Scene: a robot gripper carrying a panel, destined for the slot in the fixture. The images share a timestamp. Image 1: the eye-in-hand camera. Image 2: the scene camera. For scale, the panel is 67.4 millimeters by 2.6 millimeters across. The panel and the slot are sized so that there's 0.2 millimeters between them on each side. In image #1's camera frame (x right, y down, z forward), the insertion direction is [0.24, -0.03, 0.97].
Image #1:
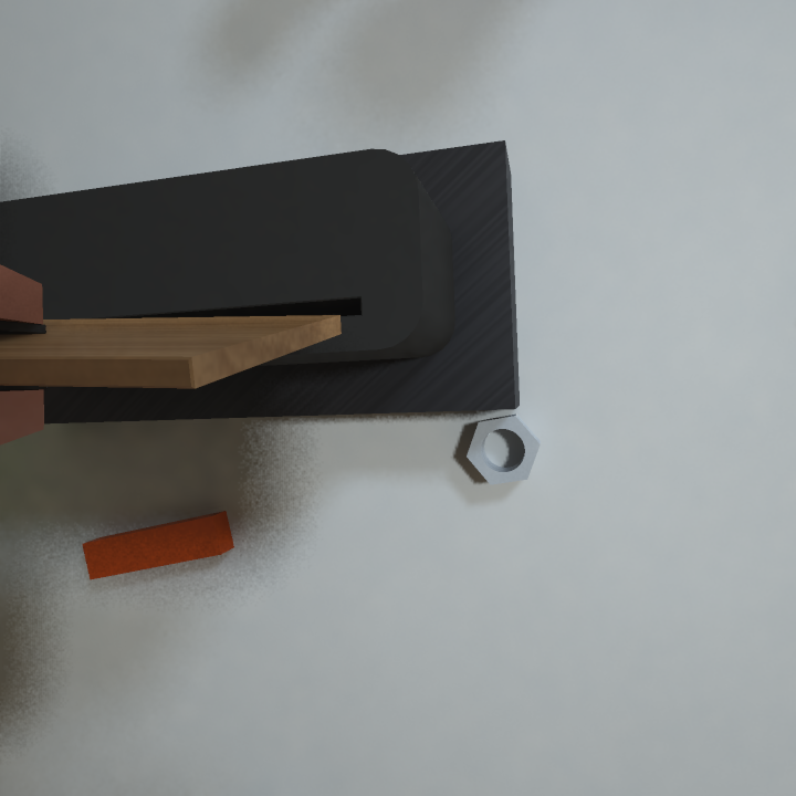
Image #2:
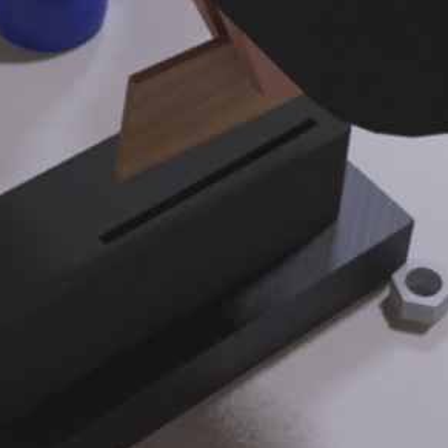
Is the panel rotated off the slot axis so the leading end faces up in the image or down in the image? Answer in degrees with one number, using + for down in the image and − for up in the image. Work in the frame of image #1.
-11
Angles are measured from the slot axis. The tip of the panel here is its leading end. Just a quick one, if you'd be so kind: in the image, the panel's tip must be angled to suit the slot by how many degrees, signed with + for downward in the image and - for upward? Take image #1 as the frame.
+11°
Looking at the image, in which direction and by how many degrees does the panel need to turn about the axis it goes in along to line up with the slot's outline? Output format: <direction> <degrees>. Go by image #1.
counterclockwise 3
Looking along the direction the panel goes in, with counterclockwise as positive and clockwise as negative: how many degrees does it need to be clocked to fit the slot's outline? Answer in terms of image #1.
3°
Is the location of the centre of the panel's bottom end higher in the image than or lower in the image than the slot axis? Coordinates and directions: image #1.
lower
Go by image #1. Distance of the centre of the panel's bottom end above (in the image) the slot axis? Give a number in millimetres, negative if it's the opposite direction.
-2.6
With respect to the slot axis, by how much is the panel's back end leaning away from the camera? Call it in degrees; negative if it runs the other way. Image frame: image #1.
-2
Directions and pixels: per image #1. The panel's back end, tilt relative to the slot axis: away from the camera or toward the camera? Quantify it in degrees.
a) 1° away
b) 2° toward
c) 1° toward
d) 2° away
b
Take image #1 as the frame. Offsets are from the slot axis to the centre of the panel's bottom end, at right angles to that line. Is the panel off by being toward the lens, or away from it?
Toward the lens, 4.3 mm.
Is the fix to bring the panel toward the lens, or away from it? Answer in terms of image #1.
Away from the lens, 4.3 mm.
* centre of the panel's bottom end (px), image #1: (131, 326)
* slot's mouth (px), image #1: (188, 319)
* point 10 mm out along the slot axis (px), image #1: (154, 313)
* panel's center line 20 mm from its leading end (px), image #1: (22, 344)
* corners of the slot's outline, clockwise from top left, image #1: (38, 323), (360, 297), (360, 314), (39, 338)
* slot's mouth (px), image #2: (212, 178)
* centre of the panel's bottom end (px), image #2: (235, 121)
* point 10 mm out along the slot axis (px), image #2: (213, 150)
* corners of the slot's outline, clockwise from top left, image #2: (98, 237), (311, 117), (318, 124), (105, 244)
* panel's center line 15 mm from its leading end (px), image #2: (245, 83)
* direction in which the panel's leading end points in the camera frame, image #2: [-0.21, 0.46, 0.86]
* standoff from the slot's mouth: 20.8 mm
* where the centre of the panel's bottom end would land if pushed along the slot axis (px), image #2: (232, 180)
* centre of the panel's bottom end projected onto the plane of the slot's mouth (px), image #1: (206, 336)
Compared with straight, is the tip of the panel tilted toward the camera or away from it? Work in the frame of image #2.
The tip is tilted 9° away from the camera.
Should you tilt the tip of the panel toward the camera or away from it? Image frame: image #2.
toward
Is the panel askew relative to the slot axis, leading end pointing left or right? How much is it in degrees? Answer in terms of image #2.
left, 7°
